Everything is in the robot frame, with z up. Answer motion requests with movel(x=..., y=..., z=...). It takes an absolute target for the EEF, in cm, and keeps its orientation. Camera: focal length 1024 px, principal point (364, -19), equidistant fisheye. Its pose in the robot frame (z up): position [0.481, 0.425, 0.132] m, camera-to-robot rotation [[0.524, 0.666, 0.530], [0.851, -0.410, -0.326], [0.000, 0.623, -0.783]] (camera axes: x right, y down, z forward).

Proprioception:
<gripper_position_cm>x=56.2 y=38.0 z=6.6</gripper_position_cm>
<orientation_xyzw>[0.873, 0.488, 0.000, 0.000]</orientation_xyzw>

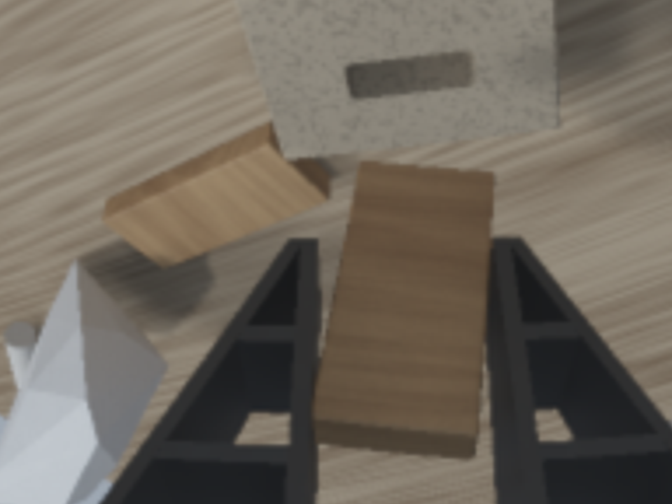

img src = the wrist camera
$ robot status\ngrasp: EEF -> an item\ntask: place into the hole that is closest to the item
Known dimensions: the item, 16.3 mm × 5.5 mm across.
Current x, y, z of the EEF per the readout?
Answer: x=56.2 y=38.0 z=6.6
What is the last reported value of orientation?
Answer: [0.873, 0.488, 0.000, 0.000]
